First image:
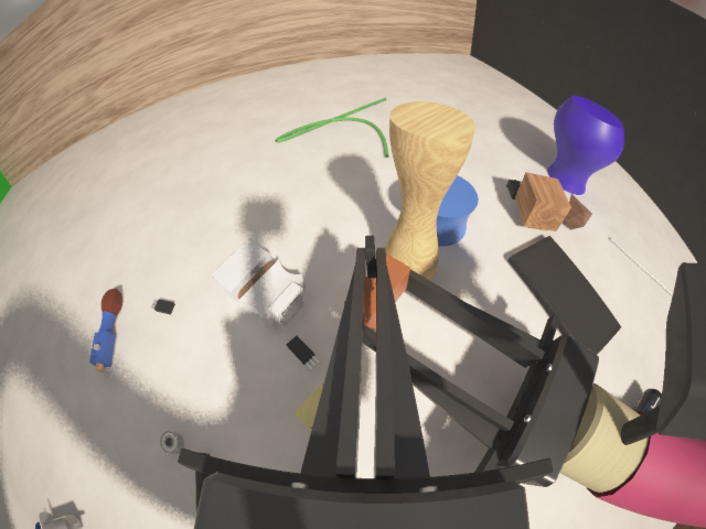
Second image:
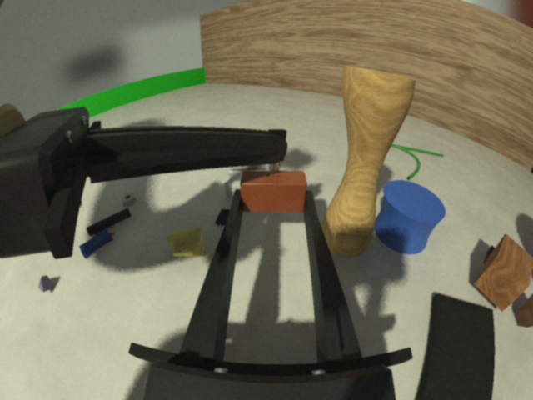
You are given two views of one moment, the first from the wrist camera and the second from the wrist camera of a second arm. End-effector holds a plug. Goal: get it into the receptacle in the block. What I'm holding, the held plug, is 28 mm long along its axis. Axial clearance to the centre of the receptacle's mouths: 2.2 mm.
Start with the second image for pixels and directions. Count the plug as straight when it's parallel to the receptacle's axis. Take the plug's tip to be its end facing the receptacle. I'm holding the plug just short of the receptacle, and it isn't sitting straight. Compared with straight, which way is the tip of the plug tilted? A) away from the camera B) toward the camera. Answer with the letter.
B
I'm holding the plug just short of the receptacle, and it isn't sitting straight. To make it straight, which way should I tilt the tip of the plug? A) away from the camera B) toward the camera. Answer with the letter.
A
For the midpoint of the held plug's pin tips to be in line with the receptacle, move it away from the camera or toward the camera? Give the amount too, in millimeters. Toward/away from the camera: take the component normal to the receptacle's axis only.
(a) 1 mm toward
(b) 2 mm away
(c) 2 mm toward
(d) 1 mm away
c
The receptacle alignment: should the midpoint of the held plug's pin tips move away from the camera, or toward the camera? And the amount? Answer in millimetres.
2 mm toward
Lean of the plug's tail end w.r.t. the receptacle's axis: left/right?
Right
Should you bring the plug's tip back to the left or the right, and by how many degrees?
The right, 5°
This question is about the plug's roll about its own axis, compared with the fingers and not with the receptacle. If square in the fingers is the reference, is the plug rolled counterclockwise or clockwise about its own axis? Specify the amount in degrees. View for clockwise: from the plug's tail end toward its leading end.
0°
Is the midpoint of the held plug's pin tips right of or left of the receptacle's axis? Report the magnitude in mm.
0 mm
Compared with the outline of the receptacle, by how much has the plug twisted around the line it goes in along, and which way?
Anticlockwise, 36°.
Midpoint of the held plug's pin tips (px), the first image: [372, 279]
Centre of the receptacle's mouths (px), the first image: [376, 283]
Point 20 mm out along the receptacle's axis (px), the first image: [376, 262]
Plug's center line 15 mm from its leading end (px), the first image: [371, 260]
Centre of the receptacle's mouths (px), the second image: [273, 175]
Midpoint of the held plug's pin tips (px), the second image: [273, 170]
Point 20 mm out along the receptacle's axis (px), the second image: [273, 147]
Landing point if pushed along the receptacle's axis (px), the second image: [273, 173]
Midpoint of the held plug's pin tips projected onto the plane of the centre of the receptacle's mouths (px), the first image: [372, 281]
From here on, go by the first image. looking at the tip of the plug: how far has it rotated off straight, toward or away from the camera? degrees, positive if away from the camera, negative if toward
-9°
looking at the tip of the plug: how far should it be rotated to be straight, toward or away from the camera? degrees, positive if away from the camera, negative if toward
+9°
